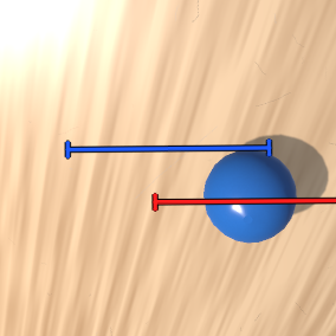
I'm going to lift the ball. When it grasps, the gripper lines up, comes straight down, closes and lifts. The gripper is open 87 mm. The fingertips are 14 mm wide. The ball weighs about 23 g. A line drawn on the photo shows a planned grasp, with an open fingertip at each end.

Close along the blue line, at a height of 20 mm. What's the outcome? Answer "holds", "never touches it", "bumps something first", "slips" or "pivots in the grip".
bumps something first
